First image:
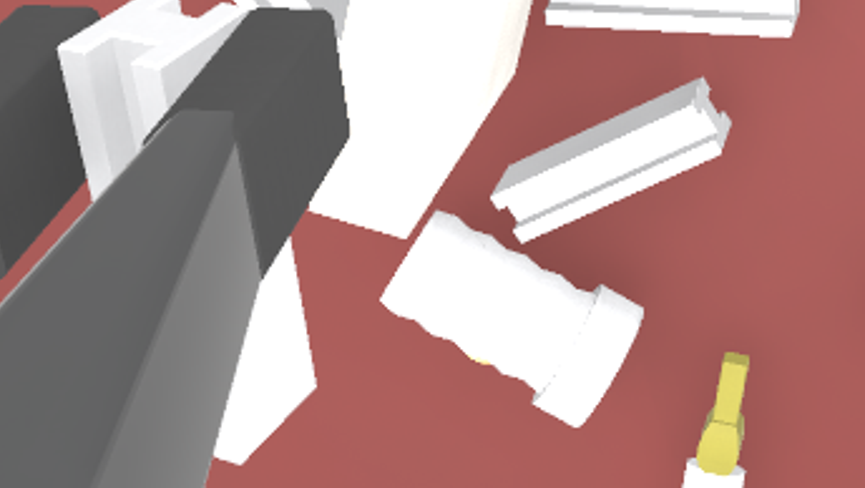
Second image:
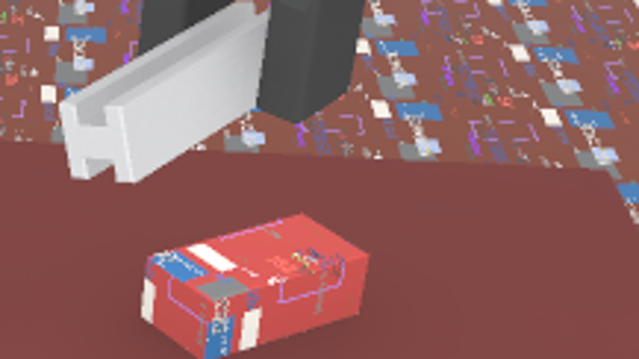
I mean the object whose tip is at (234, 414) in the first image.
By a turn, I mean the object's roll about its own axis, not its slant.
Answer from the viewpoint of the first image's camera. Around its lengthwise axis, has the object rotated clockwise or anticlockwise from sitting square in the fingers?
Clockwise

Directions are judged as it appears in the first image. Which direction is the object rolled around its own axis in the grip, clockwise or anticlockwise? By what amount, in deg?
18° clockwise

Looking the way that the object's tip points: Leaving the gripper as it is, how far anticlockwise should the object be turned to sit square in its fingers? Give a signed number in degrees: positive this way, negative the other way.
18
